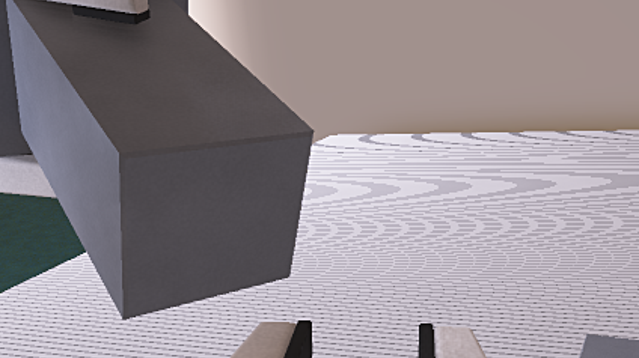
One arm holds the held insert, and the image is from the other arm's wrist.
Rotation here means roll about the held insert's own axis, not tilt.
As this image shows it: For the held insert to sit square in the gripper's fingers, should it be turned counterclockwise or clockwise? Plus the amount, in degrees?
Counterclockwise, 6.4°
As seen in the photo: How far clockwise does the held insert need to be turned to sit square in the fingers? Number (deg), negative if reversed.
-6.4
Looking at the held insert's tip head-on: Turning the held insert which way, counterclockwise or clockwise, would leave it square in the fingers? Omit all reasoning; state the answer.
Counterclockwise
